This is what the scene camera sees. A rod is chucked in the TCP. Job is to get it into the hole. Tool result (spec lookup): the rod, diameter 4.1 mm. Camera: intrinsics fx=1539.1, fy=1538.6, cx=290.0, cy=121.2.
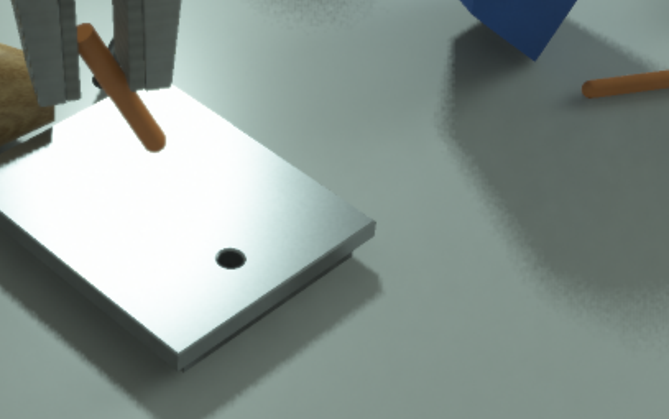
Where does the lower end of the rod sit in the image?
(159, 148)

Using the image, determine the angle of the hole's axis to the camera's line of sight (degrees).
47°

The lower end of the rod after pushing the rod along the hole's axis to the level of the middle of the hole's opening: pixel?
(155, 311)

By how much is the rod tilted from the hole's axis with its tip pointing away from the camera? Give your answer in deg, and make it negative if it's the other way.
+8

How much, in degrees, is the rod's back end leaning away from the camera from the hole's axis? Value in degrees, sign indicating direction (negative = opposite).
-8

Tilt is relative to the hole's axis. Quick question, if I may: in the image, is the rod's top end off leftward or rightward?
It is off 26° leftward.

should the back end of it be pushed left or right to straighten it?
right

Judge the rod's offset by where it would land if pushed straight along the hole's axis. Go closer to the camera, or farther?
Farther.

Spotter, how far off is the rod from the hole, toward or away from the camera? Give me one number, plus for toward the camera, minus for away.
+14 mm

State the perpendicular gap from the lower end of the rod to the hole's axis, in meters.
0.019 m
